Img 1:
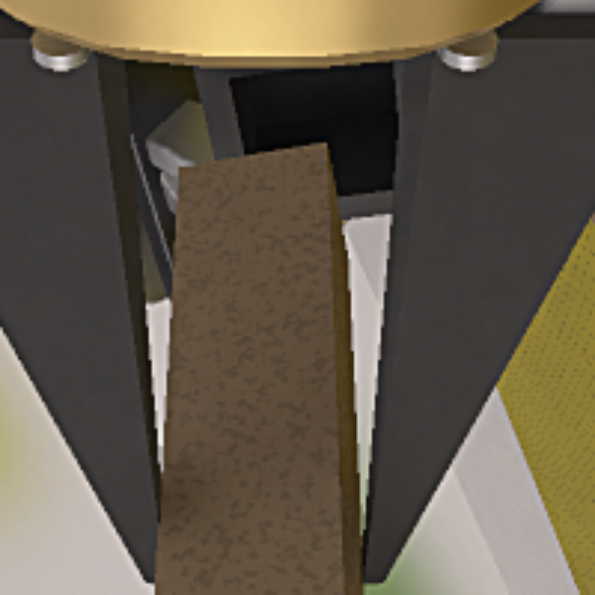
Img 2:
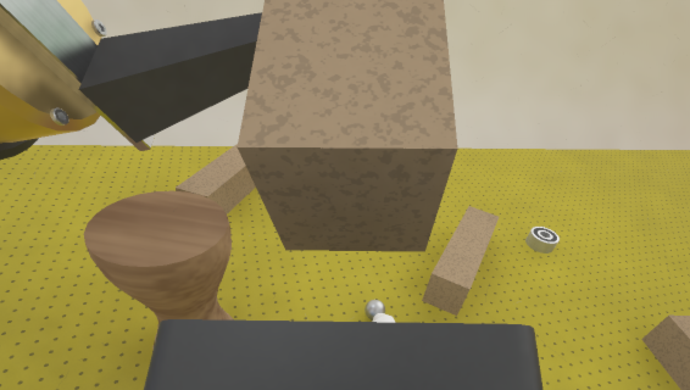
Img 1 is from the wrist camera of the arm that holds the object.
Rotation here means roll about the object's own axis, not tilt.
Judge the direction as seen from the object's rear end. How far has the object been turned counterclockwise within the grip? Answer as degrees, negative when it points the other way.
11.3
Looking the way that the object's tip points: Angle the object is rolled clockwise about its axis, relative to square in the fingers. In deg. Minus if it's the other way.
-11.3
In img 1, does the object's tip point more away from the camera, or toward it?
Away
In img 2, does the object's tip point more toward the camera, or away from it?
Toward
